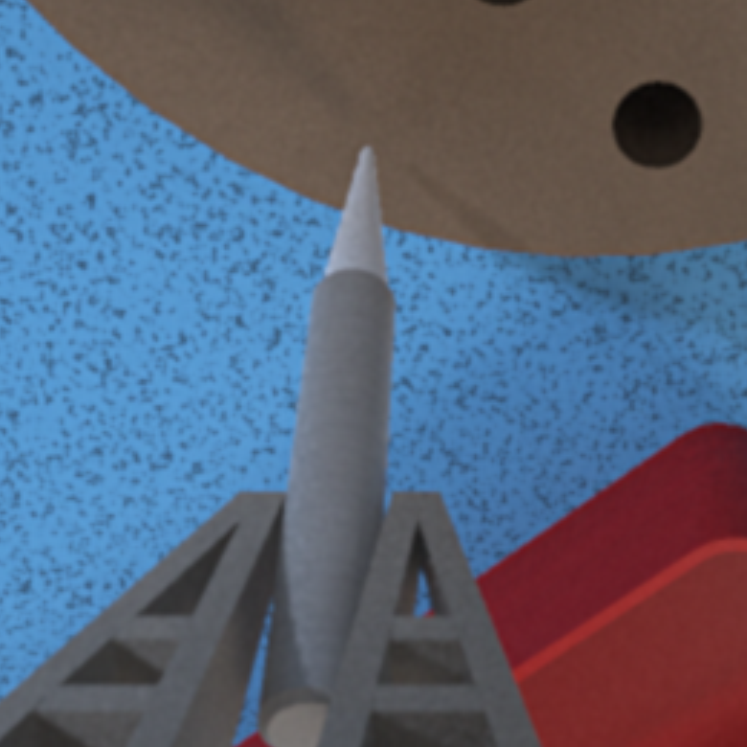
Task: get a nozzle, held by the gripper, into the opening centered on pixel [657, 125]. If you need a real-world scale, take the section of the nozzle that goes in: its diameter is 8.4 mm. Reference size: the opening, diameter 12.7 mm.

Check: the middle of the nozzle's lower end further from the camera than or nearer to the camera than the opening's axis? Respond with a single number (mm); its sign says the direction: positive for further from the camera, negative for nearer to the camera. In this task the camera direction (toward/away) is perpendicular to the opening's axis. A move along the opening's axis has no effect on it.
9
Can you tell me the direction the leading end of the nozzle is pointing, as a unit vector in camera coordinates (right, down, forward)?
[-0.07, -0.65, 0.76]
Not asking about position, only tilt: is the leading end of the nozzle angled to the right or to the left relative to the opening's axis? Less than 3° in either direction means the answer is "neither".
Left
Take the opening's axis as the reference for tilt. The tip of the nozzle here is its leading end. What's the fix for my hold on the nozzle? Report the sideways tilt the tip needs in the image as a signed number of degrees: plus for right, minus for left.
6°
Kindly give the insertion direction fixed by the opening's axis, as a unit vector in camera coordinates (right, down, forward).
[0.00, -0.51, 0.86]
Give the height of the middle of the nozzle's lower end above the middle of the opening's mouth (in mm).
5 mm
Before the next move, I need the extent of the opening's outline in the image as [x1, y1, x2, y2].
[612, 81, 702, 168]
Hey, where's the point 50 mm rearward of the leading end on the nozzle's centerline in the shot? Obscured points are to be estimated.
(347, 370)
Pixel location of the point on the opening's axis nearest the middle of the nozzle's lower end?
(658, 137)
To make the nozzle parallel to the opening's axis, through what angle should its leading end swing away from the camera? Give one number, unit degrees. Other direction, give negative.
9
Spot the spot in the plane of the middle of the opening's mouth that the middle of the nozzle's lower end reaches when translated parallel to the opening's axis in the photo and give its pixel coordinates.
(372, 140)
